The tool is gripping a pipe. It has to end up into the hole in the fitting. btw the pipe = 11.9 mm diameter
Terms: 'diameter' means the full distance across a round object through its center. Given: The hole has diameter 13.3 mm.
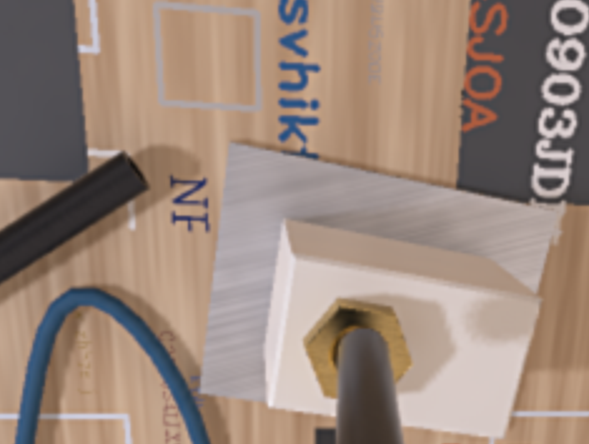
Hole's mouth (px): (359, 356)
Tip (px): (363, 353)
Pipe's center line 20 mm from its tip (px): (365, 382)
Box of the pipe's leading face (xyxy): [337, 328, 389, 378]
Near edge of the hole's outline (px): (349, 332)
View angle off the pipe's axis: 17.3°
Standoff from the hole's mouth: 12.8 mm
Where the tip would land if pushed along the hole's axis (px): (357, 338)
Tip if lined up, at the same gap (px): (366, 373)
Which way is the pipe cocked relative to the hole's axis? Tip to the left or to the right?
Right
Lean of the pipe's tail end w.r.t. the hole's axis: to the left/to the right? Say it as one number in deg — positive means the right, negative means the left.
-5.5
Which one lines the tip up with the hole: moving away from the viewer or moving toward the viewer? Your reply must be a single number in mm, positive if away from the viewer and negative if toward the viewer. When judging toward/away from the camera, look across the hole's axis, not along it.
4.5
